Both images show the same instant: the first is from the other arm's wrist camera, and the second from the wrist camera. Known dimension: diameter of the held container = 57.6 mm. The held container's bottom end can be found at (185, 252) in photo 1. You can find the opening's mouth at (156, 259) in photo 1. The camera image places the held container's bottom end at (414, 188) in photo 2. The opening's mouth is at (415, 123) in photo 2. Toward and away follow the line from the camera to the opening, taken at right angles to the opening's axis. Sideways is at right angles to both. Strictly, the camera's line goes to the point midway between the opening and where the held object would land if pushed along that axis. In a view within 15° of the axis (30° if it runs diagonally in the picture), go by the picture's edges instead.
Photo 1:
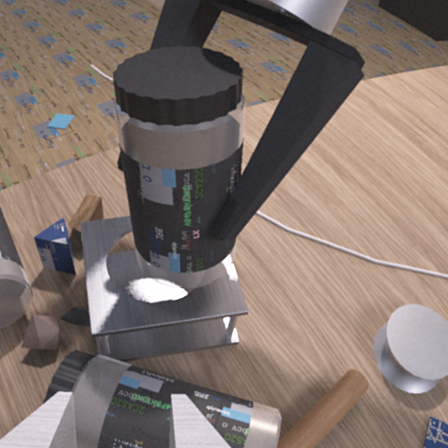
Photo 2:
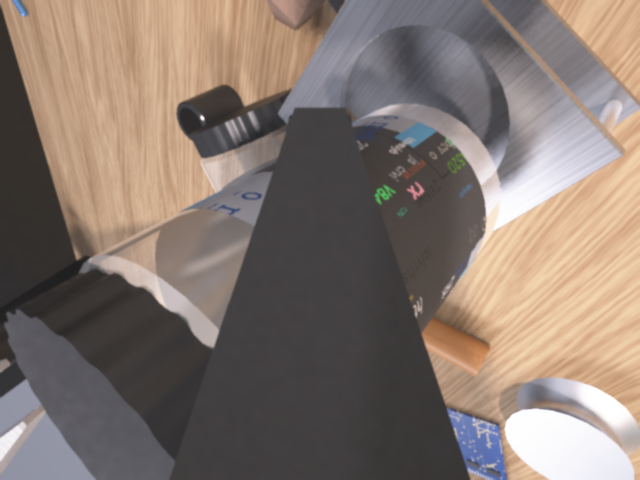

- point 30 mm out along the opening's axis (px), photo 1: (156, 227)
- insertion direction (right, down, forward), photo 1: [0.01, 0.53, 0.85]
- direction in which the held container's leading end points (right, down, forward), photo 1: [0.08, 0.58, 0.81]
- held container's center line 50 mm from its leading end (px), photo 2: (331, 259)
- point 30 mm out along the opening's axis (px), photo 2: (371, 159)
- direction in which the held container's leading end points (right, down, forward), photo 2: [0.57, -0.45, 0.69]
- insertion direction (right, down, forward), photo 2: [0.57, -0.53, 0.63]
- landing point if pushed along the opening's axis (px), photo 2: (431, 170)
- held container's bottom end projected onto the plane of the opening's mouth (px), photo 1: (184, 266)
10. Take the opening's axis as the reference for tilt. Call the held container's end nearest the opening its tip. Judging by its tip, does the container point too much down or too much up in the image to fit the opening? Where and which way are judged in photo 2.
down
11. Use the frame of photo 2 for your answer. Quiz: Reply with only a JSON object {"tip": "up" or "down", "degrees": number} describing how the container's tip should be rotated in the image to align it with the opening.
{"tip": "up", "degrees": 3}
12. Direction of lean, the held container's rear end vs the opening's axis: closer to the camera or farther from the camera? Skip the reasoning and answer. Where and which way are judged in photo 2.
closer
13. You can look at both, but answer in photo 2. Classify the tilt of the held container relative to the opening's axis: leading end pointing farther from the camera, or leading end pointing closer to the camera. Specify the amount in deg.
farther, 4°
